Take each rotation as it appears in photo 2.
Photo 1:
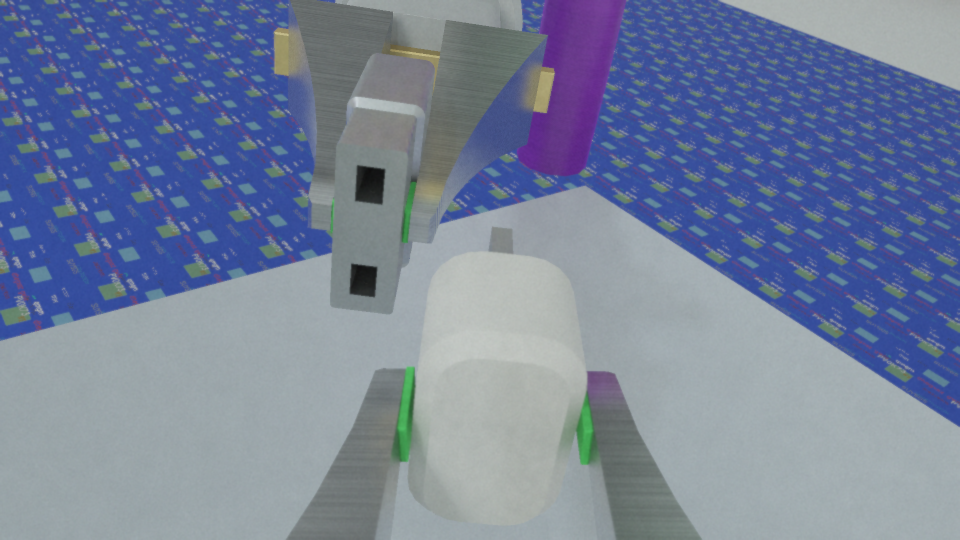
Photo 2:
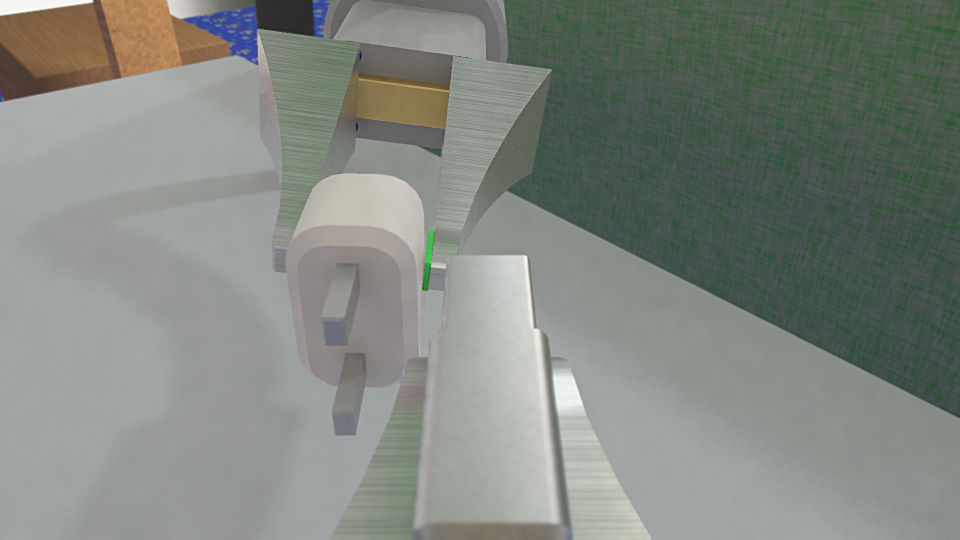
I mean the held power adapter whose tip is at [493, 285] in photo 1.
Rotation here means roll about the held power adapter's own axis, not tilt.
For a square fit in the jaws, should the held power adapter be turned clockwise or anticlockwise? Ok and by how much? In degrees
clockwise, 6°
